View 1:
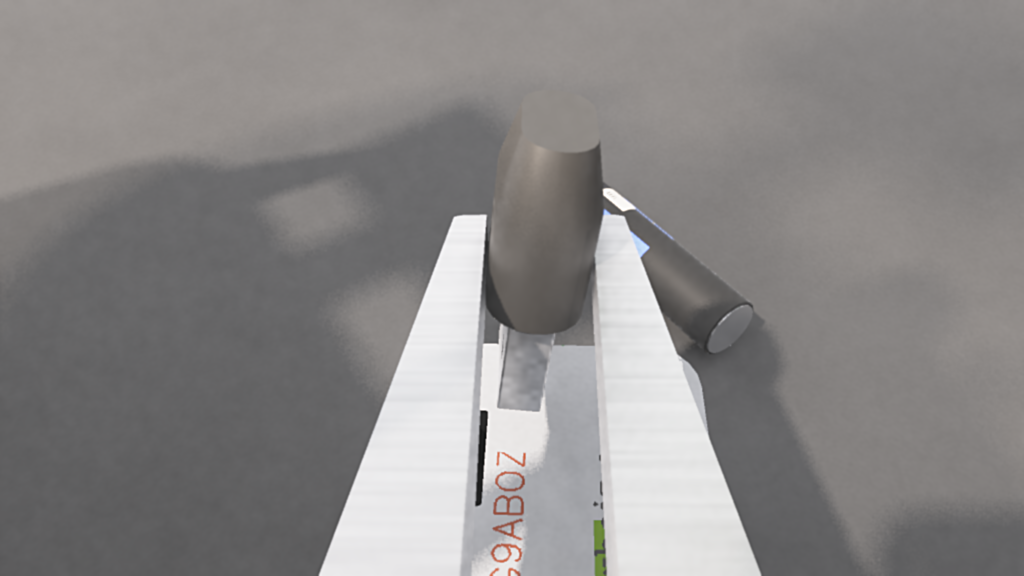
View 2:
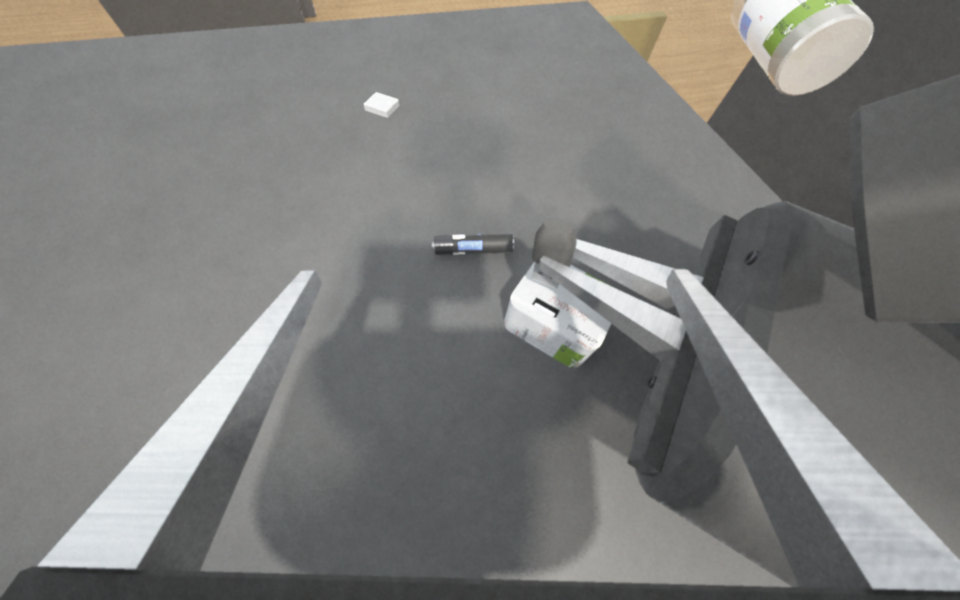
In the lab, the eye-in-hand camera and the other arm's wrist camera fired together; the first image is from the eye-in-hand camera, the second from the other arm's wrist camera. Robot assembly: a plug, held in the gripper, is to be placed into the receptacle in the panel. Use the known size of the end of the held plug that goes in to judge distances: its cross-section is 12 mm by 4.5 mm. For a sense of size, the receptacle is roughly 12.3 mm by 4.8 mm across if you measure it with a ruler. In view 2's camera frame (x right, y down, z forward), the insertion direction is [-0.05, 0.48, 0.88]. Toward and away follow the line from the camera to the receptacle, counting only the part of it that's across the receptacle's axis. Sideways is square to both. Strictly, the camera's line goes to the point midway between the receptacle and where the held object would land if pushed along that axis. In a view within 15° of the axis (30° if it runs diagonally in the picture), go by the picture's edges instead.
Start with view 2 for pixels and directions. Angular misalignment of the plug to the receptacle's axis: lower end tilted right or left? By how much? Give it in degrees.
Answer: right, 8°
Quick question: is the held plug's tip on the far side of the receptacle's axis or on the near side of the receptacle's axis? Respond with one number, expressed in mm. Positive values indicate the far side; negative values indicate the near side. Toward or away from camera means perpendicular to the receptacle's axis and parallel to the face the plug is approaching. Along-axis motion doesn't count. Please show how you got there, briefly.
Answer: View 2: lower end at [546, 281], receptacle at [545, 307]
View 1: lower end at [518, 370], receptacle at [464, 455]
Let g be the gap along the axis, d the offset away from view 2's camera, and s the offset to the right in view 2
s ≈ -4.5 mm
In view 2 it looks 10.2 mm out along the axis: 0.51 g + 0.86 d + 0.02 s = 10.2
In view 1 it looks 6.9 mm across the axis (right is positive): 1.0 d - 0.08 s = 6.9
Solving: g = 9.1 mm, d = 6.5 mm
Final answer: 6.5
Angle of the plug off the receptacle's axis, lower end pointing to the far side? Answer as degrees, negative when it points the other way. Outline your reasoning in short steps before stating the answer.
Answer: If it were straight, the plug would be seen about 35° from end-on
It's seen about 44° from end-on
Its top leans 44 - 35 = 9° to the far side, so its lower end points to the near side
Final answer: -9
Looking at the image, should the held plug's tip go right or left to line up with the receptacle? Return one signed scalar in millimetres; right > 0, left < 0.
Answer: 4.5
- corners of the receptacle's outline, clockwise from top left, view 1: [448, 409], [488, 410], [481, 506], [437, 505]
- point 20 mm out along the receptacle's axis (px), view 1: [449, 342]
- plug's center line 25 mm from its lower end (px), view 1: [551, 169]
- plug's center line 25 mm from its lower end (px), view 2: [556, 236]
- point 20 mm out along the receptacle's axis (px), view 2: [557, 283]
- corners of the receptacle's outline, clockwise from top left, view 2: [536, 296], [560, 310], [555, 318], [531, 304]
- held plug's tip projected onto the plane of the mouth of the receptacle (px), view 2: [541, 291]
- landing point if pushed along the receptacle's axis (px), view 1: [520, 417]
